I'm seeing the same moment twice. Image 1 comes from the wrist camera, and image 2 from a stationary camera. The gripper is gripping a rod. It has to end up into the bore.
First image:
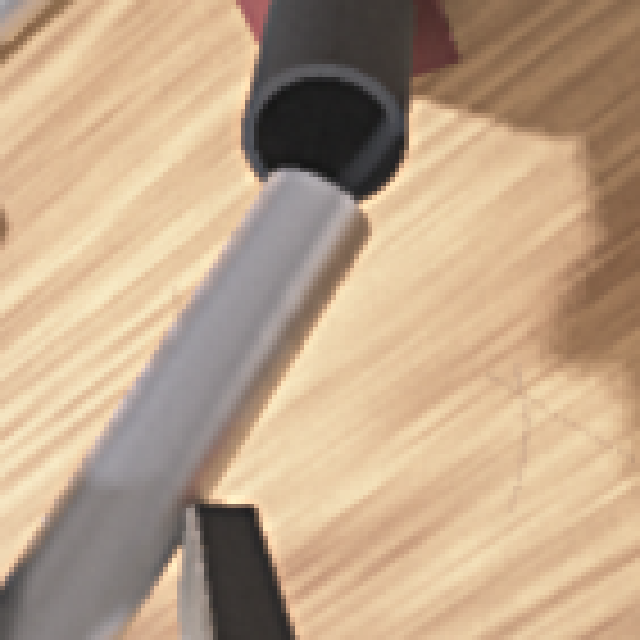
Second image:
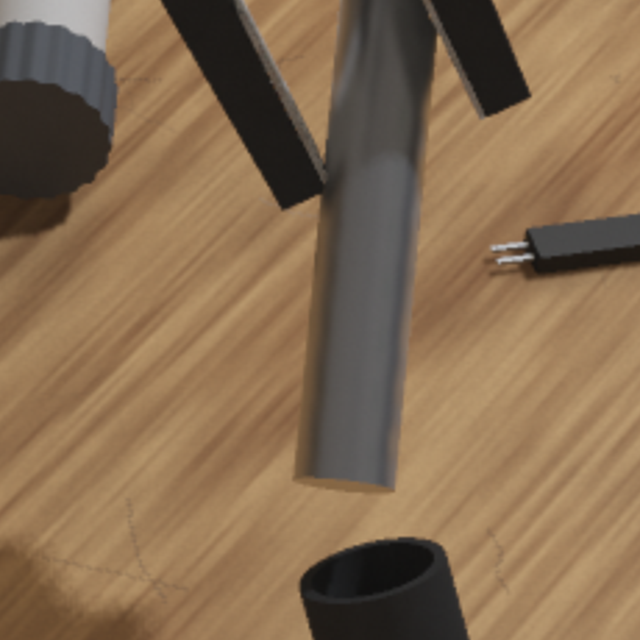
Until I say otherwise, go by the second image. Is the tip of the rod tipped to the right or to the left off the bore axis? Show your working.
Tip at (343, 485)
50 mm back along its center line: (381, 94)
If it were straight, that would be at (241, 111)
The difference has a component of 142.4 px to the right
At about 8.14 px/mm, that's 142.4 / 8.14 = 17.5 mm
Its tail end leans asin(17.5 / 50) = 20° that way, so its tip points to the left
So: left
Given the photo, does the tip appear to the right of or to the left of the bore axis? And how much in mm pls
0.6 mm left
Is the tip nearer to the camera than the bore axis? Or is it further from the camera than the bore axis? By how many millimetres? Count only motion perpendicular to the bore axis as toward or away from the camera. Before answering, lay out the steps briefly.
The second image: tip at (343, 485), bore at (372, 570)
The first image: tip at (318, 210), bore at (322, 138)
Let g be the gap along the axis, d the offset away from the second image's camera, and s the offset to the right in the second image
s ≈ -0.6 mm
In the second image it looks 10.9 mm out along the axis: 0.93 g + 0.38 d = 10.9
In the first image it looks 7.8 mm out along the axis: 0.48 g + 0.88 d = 7.8
Solving: g = 10.4 mm, d = 3.2 mm
So: 3.2 mm further
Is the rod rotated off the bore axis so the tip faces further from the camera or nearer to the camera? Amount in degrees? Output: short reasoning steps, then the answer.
If it were straight, the rod would be seen about 69° from end-on
It's seen about 96° from end-on
Its tail end leans 96 - 69 = 27° further from the camera, so its tip points nearer to the camera
So: 27° nearer
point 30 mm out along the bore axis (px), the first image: (301, 281)
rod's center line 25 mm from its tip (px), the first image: (203, 389)
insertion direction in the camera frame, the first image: [0.24, -0.47, 0.85]
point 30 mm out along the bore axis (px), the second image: (311, 347)
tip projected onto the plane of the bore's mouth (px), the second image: (364, 561)
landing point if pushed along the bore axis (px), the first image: (324, 164)
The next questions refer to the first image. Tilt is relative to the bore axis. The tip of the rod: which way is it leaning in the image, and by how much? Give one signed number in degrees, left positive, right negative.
-21°
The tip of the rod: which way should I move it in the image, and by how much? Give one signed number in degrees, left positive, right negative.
21°
